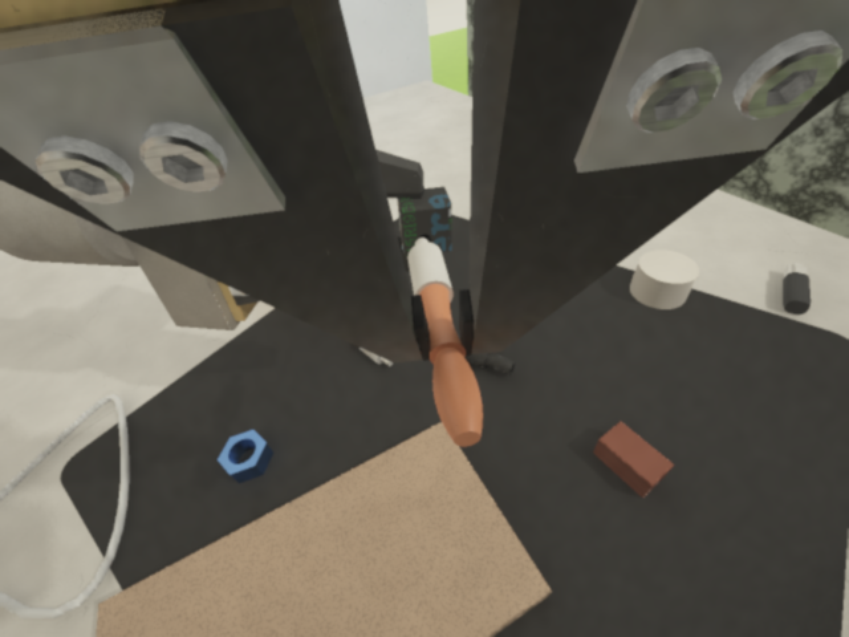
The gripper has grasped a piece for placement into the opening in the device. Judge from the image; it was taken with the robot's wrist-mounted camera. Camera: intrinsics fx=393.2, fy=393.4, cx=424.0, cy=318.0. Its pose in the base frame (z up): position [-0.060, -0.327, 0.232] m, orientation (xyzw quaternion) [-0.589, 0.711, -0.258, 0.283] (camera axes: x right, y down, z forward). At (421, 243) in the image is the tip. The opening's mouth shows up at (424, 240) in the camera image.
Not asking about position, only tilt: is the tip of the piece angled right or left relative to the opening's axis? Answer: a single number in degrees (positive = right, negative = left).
0

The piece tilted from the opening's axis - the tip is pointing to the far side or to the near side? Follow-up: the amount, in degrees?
near side, 1°

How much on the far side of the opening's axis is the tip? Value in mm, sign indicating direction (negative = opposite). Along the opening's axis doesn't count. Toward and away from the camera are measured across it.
-4

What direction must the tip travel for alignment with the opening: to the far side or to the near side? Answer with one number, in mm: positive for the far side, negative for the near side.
4

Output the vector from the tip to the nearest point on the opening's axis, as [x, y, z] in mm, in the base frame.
[-0.2, -1.8, -4.0]

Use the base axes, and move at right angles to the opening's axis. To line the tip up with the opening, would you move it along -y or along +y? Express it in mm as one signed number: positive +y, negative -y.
-2

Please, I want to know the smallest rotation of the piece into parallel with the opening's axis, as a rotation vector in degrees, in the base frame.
[0, 1, 0]

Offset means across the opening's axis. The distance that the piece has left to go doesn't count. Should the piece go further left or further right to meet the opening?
right

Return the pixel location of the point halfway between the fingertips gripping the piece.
(445, 344)

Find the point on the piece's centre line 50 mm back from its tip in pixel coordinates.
(443, 338)

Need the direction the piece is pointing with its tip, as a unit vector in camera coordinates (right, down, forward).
[-0.13, -0.66, 0.74]

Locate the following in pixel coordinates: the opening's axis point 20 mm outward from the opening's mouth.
(432, 268)

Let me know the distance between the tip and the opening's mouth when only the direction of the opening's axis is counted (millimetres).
9 mm

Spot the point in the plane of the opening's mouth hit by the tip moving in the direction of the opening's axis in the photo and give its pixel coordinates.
(418, 232)

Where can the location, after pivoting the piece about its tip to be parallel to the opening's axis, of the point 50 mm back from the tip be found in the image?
(445, 336)
